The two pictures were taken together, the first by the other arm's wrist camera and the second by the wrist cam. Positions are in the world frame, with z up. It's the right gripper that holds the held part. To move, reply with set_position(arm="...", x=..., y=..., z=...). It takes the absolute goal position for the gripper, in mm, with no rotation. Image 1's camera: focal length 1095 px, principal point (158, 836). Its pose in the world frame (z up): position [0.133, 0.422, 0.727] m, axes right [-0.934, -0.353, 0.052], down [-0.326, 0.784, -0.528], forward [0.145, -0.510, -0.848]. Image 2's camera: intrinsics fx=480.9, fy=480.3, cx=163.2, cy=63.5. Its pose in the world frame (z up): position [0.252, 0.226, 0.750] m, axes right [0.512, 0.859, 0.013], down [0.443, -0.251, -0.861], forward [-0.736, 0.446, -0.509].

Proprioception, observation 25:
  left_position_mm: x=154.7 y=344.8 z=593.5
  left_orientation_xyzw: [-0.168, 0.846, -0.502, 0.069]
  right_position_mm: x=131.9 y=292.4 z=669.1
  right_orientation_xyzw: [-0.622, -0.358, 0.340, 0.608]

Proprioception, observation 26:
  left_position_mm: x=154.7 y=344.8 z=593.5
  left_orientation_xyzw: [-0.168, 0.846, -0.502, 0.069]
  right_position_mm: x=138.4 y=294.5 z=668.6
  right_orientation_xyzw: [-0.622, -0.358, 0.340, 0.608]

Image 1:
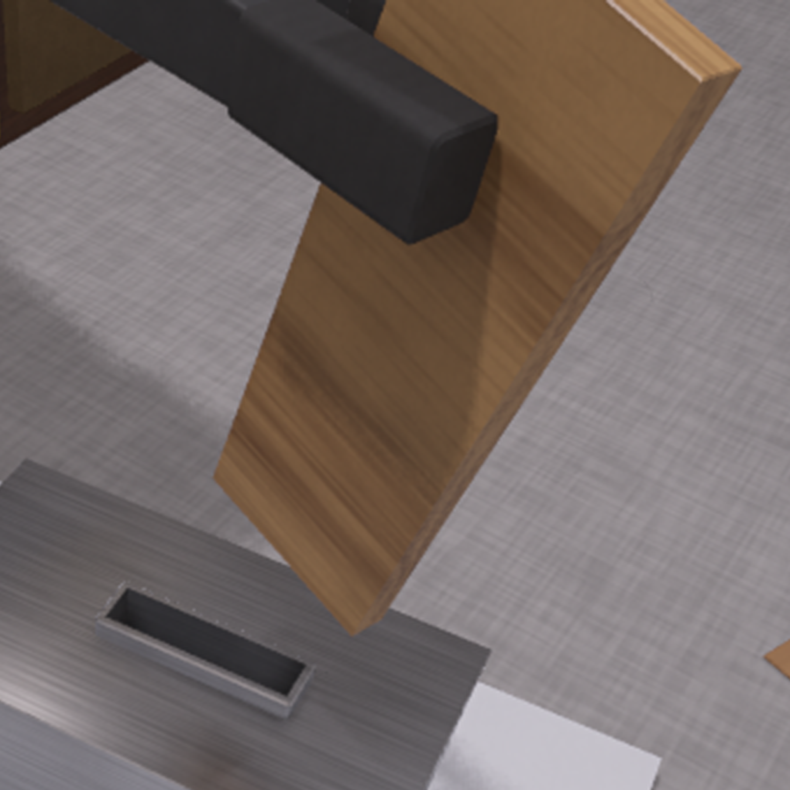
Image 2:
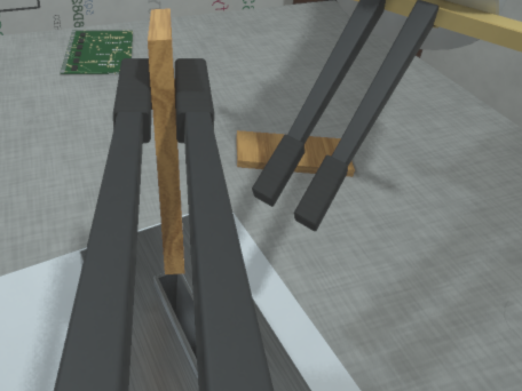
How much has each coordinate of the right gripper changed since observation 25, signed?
x=6.5 y=2.1 z=-0.5
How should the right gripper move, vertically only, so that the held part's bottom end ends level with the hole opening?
set_position(arm="right", x=138.4, y=294.5, z=640.7)
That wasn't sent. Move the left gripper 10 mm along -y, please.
set_position(arm="left", x=154.7, y=334.8, z=593.5)
